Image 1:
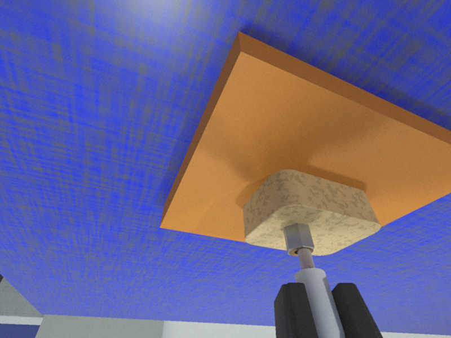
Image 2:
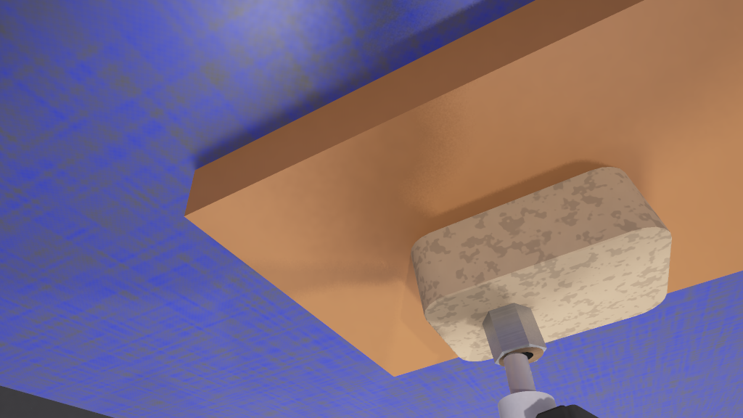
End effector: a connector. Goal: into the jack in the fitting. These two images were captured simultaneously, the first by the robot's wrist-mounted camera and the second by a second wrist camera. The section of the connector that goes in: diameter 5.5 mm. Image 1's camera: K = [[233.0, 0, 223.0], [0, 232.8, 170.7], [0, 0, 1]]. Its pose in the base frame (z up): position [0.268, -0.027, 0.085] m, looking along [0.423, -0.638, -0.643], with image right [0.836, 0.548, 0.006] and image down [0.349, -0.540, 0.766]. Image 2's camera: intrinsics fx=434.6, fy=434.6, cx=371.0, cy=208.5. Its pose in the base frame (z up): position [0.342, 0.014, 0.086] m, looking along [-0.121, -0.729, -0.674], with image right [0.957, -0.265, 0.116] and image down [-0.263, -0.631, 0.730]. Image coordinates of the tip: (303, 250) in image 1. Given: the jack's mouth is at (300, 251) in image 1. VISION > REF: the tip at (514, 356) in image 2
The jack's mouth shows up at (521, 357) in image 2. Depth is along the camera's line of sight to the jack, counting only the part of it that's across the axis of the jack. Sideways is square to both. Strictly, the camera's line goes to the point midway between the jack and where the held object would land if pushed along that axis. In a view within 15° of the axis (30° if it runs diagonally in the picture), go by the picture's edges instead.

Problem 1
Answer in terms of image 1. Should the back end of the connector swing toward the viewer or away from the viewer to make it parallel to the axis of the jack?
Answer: away
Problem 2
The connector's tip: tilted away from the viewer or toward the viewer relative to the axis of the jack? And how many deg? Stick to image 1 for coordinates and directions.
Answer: away, 9 deg
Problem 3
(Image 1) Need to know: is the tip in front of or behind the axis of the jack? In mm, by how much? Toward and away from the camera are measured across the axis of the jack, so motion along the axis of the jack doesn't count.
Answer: in front, 3.0 mm
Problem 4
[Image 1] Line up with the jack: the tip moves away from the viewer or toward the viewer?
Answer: away
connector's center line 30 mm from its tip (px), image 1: (324, 330)
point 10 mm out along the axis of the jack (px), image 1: (306, 275)
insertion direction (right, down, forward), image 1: [-0.01, -0.77, 0.64]
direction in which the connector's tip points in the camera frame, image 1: [0.02, -0.65, 0.76]
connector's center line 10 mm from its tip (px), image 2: (524, 398)
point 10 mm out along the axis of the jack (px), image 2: (536, 400)
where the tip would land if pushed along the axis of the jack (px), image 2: (513, 354)
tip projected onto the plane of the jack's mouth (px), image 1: (303, 249)
